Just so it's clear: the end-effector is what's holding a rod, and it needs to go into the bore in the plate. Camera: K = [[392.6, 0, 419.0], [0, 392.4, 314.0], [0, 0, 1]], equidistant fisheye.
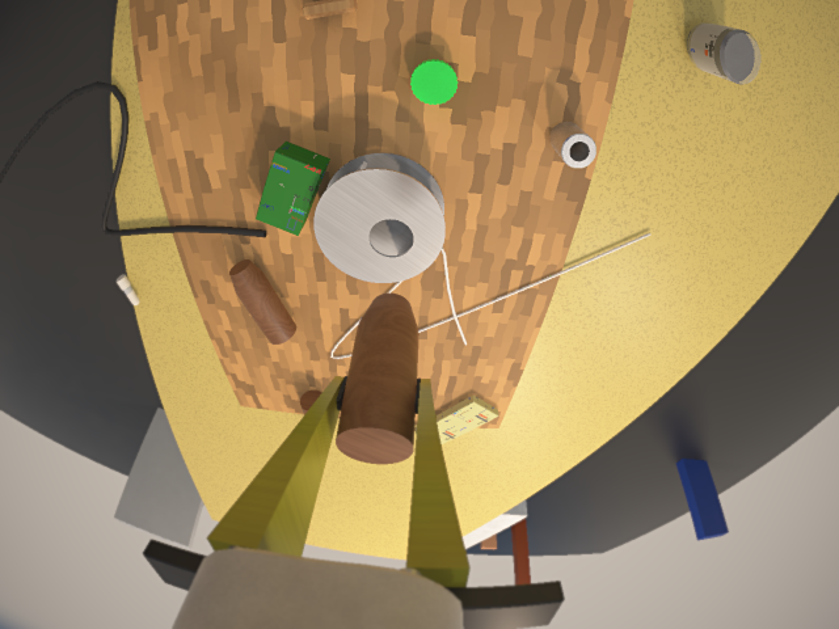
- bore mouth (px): (391, 238)
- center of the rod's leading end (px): (391, 308)
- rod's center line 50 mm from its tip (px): (381, 389)
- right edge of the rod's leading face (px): (411, 311)
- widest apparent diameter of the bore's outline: 45 px
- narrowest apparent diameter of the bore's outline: 38 px
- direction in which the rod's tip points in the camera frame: [0.03, -0.68, 0.73]
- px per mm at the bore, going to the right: 1.5
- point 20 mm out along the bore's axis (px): (388, 255)
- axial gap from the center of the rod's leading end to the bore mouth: 74 mm
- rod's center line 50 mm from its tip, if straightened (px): (381, 389)
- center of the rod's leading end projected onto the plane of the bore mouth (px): (401, 232)
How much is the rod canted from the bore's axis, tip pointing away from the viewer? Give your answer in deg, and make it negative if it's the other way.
0
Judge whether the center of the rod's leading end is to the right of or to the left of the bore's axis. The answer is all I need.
right
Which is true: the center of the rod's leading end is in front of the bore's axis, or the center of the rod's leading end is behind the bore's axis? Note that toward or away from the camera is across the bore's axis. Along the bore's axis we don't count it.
in front
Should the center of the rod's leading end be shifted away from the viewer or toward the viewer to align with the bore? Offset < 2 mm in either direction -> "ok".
away
